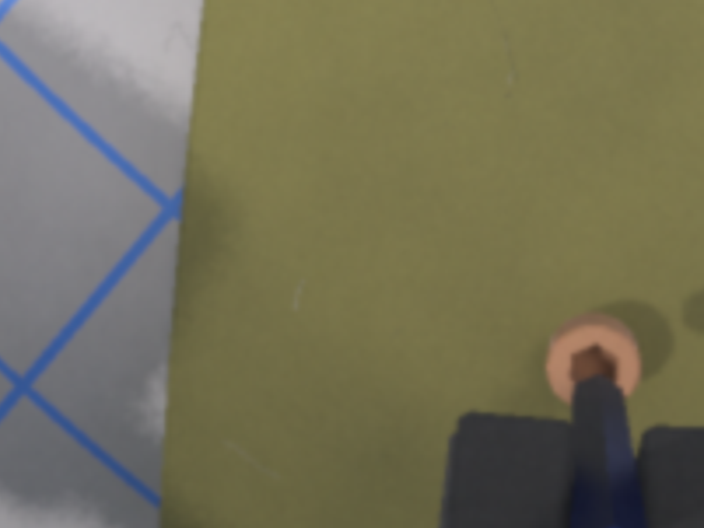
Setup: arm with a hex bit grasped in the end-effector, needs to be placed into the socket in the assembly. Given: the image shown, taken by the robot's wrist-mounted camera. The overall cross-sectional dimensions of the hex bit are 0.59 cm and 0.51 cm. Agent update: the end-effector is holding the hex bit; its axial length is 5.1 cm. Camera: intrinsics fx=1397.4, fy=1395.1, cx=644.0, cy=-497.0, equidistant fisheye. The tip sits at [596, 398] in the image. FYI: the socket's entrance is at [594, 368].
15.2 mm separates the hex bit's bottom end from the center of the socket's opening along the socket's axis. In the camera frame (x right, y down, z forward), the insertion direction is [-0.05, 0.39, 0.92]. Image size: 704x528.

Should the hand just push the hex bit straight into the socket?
Yes. It's lined up and straight, so guide it straight in.
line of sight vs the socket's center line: 13°
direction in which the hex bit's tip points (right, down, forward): [-0.05, 0.39, 0.92]
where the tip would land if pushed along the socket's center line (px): [594, 367]
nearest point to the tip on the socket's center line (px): [596, 399]
